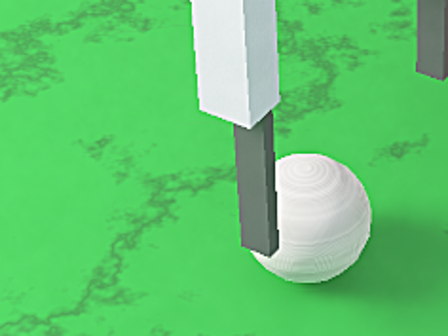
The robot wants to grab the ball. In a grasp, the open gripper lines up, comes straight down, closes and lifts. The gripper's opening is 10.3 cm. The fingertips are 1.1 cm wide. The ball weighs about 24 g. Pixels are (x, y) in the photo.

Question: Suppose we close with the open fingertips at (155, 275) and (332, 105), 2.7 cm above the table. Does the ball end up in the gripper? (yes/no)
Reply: no
